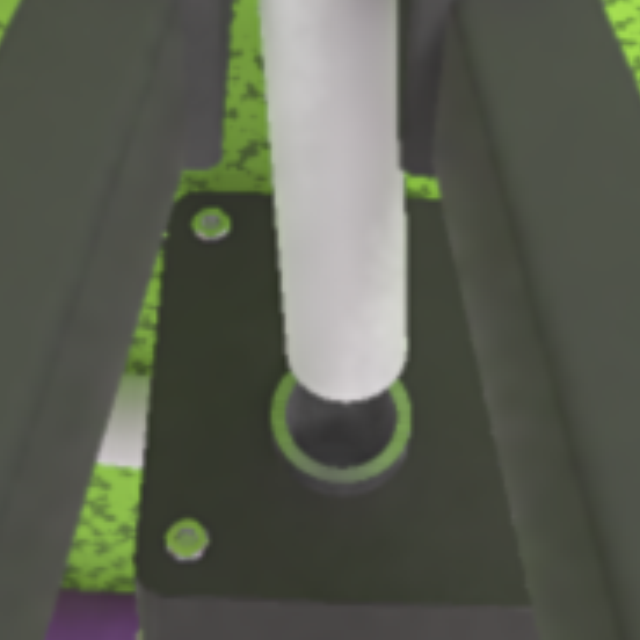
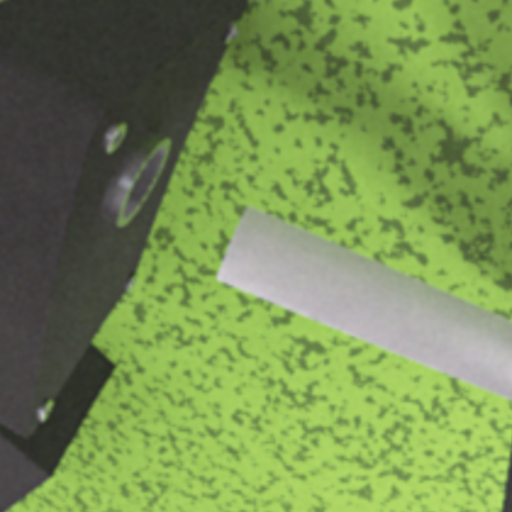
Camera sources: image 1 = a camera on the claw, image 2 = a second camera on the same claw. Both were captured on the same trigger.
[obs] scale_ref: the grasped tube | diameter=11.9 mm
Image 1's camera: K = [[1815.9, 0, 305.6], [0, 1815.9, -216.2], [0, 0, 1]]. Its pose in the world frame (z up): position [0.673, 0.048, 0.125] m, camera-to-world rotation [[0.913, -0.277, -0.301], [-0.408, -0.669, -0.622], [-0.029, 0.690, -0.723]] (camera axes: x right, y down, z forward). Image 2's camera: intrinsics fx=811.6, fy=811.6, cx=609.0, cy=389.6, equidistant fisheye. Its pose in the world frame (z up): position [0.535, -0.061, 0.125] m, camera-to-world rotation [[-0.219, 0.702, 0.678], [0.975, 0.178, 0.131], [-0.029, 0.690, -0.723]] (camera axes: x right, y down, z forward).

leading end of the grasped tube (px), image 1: [346, 348]
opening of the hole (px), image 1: [341, 414]
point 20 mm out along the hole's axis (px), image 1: [347, 317]
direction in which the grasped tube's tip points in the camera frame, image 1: [0.04, 0.79, 0.62]
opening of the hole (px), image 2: [144, 182]
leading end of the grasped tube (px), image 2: [232, 242]
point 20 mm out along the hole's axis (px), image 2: [254, 245]
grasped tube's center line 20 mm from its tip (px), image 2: [352, 293]
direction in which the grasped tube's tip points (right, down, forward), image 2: [-0.83, -0.35, -0.44]
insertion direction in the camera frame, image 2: [-0.79, -0.46, -0.41]
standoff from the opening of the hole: 16.9 mm
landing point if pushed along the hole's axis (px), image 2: [139, 188]
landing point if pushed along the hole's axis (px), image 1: [341, 429]

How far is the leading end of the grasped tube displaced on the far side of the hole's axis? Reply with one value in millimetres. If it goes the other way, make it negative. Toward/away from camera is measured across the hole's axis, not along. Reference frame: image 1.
-1.7

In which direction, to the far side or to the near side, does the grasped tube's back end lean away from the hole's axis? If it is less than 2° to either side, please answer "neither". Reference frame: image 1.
far side

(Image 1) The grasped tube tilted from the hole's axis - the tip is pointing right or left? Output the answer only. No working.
right
